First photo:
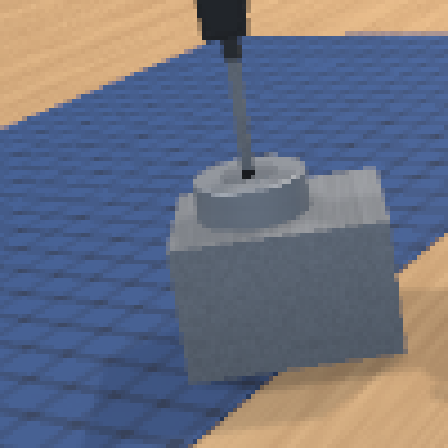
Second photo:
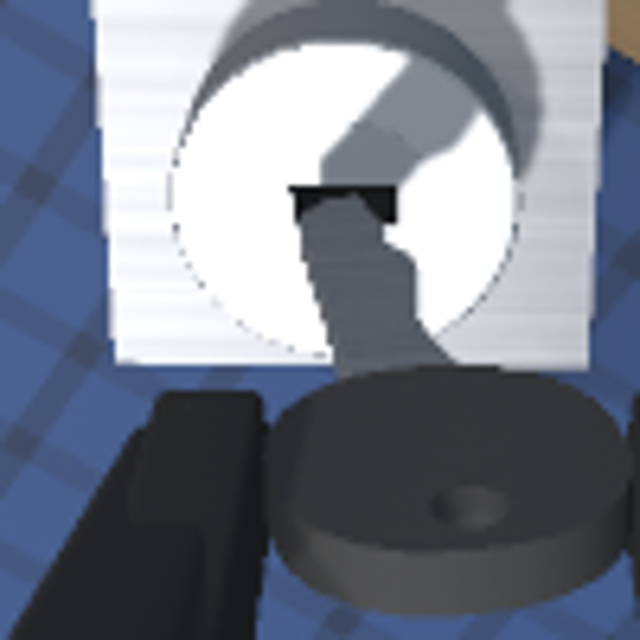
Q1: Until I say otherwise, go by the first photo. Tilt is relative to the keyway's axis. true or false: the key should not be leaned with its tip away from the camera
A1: true
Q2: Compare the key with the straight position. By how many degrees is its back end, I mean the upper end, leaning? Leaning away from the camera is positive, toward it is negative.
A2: -12°
